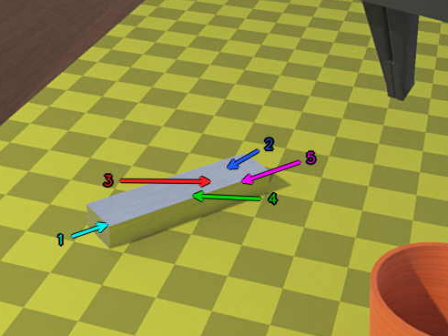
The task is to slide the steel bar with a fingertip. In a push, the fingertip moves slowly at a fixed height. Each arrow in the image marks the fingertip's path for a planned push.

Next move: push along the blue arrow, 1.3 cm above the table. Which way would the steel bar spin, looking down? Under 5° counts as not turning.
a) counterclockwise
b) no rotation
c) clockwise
b
